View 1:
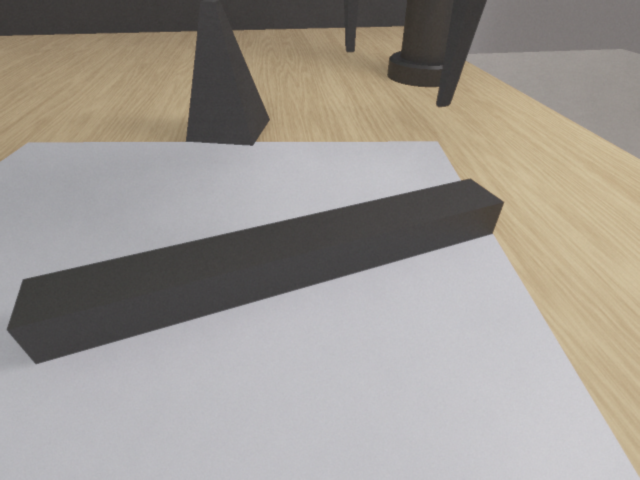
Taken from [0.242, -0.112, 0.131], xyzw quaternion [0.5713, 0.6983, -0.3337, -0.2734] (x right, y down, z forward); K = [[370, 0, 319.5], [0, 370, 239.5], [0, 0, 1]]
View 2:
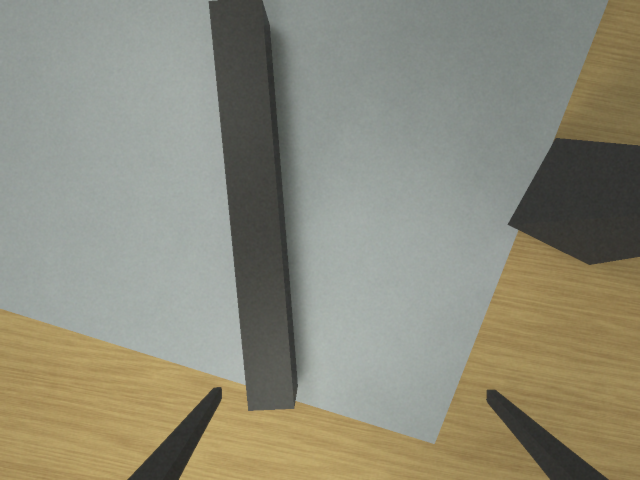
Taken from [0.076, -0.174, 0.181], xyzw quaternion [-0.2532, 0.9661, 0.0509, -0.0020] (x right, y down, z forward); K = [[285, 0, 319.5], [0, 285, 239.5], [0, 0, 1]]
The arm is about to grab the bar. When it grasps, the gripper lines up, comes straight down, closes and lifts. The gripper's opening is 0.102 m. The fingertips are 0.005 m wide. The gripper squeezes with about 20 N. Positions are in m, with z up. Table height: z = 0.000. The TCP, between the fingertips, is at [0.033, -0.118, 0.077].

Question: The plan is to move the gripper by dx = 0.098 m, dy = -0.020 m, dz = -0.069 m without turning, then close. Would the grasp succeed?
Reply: Yes.

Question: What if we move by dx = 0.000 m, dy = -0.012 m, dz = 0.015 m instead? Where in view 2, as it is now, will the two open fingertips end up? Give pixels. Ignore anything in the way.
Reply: [222, 389] and [531, 392]
